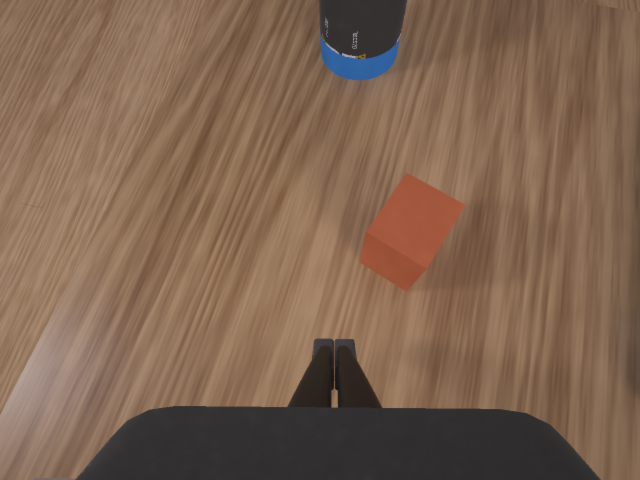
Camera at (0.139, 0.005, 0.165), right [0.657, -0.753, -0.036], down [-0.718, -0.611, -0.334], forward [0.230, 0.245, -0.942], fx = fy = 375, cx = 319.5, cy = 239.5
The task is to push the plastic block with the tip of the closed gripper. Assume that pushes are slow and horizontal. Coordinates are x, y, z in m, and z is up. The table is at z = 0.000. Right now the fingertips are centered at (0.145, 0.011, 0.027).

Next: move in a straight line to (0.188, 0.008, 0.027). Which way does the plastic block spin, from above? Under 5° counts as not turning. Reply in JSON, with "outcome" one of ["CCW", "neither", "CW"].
{"outcome": "CCW"}

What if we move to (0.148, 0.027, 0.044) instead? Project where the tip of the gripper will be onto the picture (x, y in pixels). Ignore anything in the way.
(300, 302)

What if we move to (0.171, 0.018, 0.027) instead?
(365, 280)

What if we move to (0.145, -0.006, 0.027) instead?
(371, 382)

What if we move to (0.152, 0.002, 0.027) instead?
(364, 350)
